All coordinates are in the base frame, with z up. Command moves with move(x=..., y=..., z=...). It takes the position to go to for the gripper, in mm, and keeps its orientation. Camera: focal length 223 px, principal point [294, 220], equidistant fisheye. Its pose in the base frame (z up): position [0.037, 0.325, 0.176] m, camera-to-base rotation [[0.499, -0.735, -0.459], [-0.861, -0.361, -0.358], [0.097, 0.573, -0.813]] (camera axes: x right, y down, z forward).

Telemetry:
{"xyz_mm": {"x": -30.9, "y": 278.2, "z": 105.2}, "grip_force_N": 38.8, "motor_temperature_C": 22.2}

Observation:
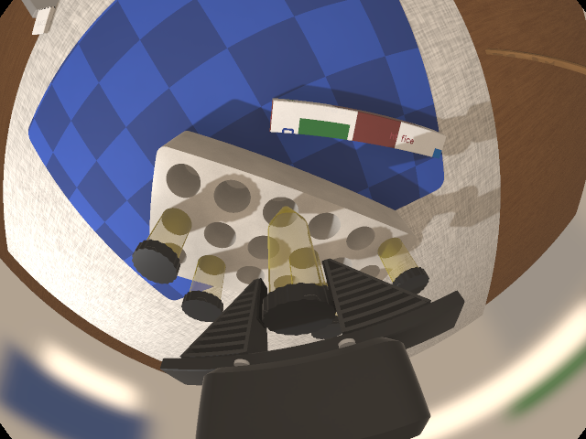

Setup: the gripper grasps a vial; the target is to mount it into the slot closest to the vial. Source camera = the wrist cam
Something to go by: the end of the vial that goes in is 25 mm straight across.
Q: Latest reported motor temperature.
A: 22.2 C

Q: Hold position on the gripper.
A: move(x=-30.9, y=278.2, z=105.2)
